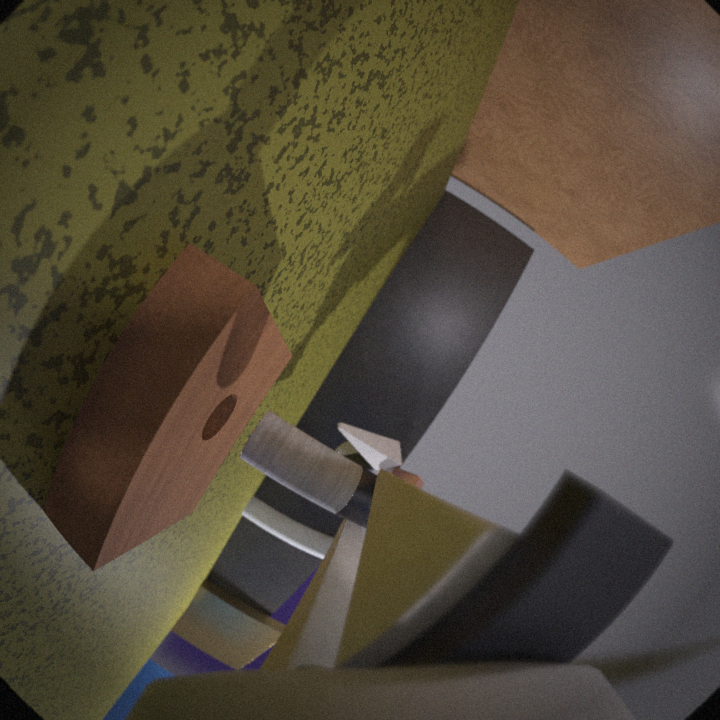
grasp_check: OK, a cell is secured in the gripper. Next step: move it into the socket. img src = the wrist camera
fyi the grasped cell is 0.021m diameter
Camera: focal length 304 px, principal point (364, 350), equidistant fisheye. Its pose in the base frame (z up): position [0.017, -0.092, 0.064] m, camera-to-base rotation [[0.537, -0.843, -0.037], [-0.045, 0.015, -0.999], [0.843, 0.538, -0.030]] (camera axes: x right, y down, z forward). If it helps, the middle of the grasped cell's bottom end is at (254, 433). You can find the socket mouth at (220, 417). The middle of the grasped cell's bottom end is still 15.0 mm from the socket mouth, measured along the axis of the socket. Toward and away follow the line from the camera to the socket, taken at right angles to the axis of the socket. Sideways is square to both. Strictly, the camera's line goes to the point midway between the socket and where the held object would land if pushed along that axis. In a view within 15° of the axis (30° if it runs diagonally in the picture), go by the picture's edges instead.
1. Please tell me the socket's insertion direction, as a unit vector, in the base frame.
[0.00, 0.00, -1.00]

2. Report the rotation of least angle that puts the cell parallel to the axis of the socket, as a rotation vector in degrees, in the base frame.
[-6, 1, 0]

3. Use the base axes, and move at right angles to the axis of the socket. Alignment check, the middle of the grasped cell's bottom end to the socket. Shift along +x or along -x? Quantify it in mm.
-x, 3.9 mm

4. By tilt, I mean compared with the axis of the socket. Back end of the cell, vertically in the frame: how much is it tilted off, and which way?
2°, up

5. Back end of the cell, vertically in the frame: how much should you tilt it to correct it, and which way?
2°, down

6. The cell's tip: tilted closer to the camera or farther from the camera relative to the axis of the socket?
closer

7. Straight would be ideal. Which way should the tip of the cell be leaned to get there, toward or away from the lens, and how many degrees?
Away from the lens, 5°

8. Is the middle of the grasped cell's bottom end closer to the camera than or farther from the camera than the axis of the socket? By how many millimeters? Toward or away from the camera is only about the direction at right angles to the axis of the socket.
closer, 2.7 mm
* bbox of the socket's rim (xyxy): [201, 393, 237, 440]
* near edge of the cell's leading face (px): (252, 431)
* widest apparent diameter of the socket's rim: 56 px
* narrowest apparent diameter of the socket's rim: 17 px
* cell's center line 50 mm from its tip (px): (368, 500)
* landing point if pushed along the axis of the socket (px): (222, 410)
